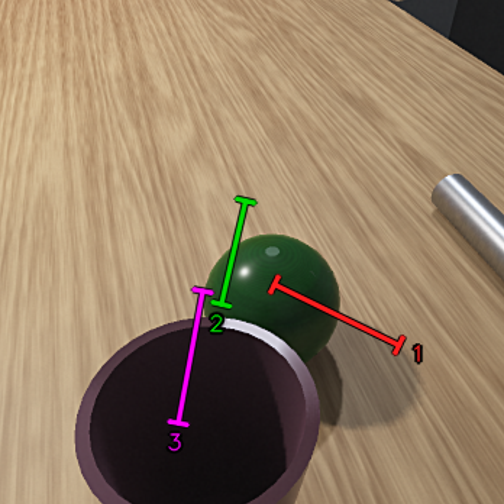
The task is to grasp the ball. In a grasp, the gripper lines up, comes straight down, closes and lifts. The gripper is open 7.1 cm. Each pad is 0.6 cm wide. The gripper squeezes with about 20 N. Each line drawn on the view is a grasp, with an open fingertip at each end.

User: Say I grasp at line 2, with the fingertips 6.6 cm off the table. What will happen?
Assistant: The fingers miss it, and close on air.
